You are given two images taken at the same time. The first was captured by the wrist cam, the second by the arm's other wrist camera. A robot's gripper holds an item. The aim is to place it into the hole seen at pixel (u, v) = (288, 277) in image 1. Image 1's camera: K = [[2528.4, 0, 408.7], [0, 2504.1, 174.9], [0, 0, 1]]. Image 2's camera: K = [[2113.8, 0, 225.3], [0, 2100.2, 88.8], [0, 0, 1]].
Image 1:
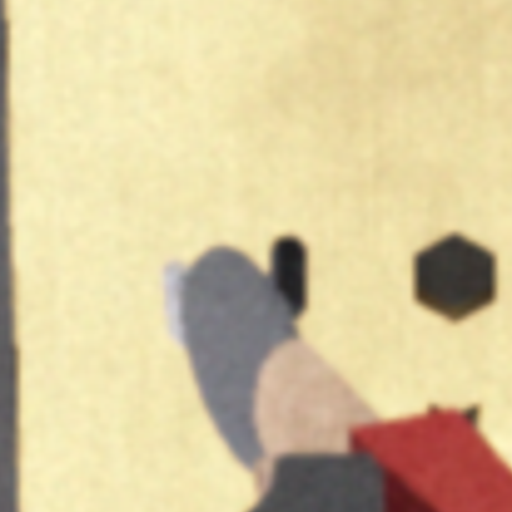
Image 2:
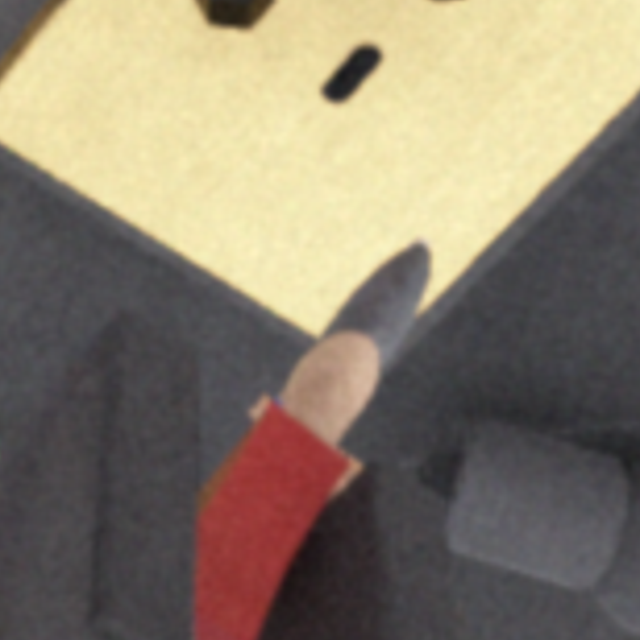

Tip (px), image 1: (175, 298)
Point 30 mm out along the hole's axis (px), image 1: (270, 366)
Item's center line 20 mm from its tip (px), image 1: (253, 369)
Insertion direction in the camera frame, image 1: [0.00, -0.19, 0.98]
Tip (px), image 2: (406, 264)
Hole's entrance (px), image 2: (352, 73)
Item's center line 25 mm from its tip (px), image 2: (345, 361)
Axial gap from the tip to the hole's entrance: 22.8 mm
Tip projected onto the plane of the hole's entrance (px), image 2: (390, 139)
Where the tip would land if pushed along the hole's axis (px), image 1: (198, 237)

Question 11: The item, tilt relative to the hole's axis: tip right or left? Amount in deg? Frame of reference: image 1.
21° left

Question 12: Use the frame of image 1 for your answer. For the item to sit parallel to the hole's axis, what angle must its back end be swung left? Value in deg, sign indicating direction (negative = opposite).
21

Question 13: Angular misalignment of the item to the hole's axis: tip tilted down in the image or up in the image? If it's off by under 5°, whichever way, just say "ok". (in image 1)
ok

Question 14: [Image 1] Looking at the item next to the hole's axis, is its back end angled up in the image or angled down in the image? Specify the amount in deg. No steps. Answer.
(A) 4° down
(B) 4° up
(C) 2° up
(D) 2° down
D

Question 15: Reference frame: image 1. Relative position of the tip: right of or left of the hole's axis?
Left

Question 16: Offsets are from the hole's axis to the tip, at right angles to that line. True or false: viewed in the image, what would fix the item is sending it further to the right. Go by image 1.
True

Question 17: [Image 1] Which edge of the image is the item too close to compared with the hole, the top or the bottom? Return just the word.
top

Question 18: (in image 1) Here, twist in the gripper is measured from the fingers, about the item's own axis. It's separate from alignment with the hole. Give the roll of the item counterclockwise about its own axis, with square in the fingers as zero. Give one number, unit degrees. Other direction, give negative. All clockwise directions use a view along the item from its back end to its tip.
4

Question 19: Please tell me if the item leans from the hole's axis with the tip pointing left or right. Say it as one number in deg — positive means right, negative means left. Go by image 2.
14

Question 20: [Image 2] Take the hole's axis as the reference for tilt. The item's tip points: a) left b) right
b

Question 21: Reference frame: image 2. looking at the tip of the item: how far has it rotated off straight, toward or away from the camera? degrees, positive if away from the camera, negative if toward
+17°

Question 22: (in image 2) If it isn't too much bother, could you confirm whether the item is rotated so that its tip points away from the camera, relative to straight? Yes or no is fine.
Yes
